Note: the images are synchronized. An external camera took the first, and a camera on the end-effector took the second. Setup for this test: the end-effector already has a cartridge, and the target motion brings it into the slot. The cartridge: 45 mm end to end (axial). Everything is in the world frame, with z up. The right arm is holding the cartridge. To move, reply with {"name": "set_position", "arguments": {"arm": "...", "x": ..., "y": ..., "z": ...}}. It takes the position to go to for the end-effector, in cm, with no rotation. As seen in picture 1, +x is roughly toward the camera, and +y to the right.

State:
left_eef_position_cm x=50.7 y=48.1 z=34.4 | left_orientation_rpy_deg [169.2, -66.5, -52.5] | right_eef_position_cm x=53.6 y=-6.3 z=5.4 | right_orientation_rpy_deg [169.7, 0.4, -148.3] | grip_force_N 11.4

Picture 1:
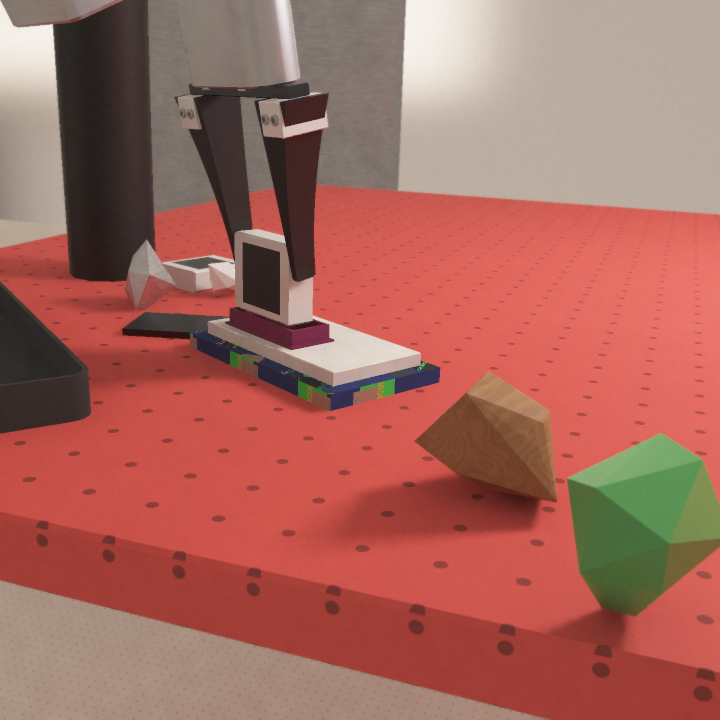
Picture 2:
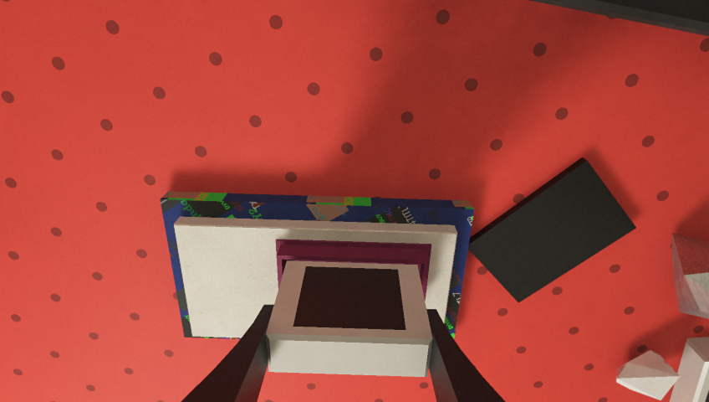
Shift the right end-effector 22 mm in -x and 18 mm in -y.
{"name": "set_position", "arguments": {"arm": "right", "x": 51.4, "y": -8.1, "z": 5.4}}
